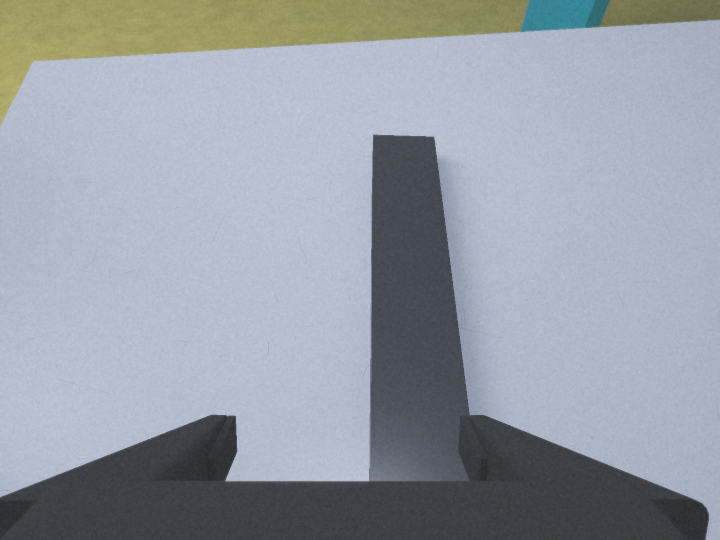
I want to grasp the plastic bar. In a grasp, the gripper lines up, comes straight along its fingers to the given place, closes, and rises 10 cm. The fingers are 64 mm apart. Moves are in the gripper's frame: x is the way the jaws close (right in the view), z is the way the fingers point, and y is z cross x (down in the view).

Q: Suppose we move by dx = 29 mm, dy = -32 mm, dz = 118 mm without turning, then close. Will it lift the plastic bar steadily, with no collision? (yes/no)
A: yes

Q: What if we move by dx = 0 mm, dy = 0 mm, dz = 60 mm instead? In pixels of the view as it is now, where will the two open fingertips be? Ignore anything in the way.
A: [271, 356] and [426, 357]

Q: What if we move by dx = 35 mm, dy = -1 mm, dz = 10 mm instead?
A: [358, 415] and [564, 415]
